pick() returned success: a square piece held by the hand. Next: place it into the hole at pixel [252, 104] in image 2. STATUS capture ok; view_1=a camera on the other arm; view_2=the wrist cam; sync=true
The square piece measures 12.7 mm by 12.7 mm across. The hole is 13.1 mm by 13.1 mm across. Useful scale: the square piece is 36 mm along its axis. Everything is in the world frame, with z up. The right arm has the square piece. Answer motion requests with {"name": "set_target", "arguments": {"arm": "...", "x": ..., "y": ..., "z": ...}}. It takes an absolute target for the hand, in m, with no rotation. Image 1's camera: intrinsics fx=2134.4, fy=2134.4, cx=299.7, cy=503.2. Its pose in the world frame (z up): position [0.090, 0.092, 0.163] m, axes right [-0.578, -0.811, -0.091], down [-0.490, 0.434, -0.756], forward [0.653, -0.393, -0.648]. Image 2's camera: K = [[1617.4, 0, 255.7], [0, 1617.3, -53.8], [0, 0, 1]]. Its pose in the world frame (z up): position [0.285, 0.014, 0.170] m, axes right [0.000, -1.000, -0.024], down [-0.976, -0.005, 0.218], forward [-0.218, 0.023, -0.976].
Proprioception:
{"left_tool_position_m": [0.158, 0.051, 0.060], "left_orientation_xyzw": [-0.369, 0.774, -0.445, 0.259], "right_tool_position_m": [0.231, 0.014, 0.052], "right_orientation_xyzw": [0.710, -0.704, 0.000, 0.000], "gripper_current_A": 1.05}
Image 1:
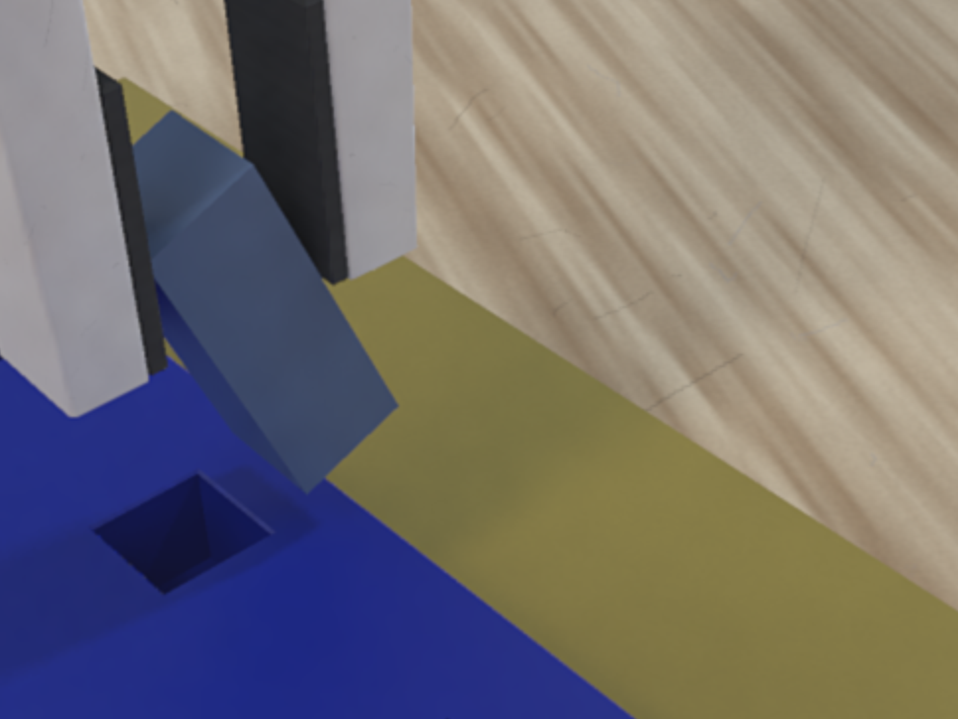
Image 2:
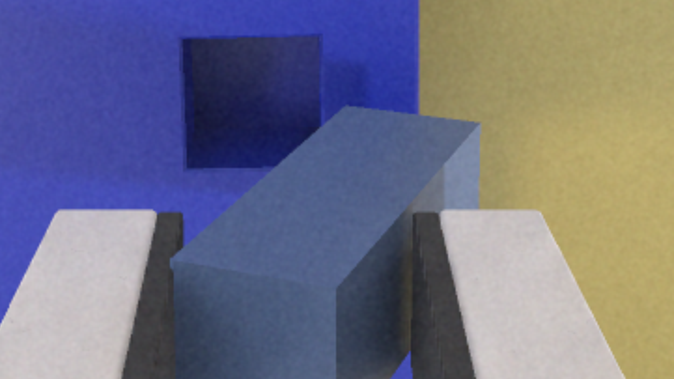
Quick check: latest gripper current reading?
1.05 A
